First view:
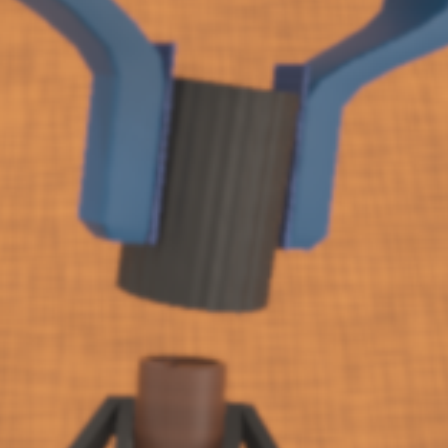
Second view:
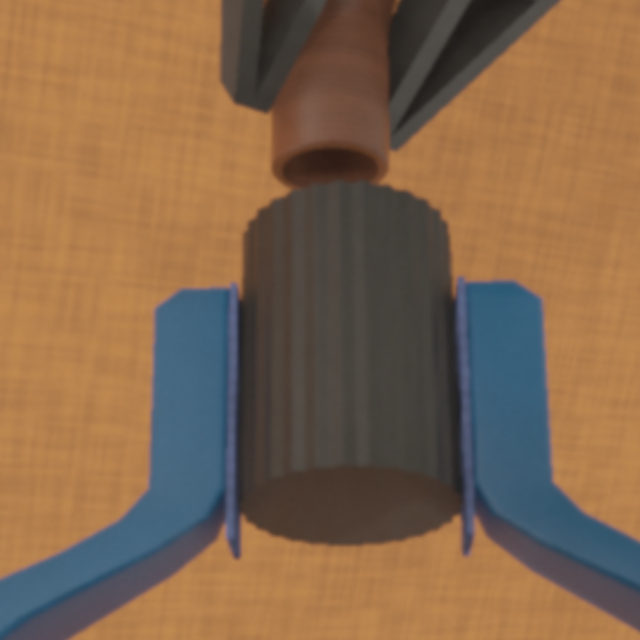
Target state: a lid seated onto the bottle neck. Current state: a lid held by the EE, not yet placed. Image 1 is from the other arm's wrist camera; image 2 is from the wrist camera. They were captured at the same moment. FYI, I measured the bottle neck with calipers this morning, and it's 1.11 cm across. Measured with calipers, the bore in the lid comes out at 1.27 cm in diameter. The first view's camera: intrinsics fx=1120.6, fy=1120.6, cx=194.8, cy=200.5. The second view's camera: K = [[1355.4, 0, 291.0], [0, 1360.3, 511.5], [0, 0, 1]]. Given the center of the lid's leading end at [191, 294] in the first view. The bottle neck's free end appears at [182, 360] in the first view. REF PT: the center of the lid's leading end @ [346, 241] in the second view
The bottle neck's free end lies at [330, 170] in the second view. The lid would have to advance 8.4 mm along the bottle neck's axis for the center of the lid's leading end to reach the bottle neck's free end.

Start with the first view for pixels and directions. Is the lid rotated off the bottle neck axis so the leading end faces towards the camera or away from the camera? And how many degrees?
away, 8°
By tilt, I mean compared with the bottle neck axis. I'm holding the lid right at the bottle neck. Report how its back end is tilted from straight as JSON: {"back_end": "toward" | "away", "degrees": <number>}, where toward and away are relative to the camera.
{"back_end": "toward", "degrees": 8}
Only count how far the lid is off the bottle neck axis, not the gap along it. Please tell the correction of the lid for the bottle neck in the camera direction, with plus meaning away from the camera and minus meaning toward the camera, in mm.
+3.4 mm
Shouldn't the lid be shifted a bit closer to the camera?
No
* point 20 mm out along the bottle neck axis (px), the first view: [192, 198]
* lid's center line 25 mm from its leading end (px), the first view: [221, 87]
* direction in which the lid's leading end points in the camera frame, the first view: [-0.14, 0.98, 0.11]
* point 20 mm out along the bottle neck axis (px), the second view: [332, 377]
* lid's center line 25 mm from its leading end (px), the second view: [350, 503]
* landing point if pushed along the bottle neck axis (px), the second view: [345, 154]
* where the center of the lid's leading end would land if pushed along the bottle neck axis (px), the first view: [187, 363]
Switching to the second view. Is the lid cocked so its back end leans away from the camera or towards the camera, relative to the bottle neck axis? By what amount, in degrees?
towards, 9°
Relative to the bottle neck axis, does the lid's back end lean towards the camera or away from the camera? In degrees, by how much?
towards, 9°
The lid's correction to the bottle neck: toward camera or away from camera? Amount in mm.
Away from camera, 3.1 mm.
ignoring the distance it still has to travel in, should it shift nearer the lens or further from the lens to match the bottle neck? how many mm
further from the lens, 3.1 mm
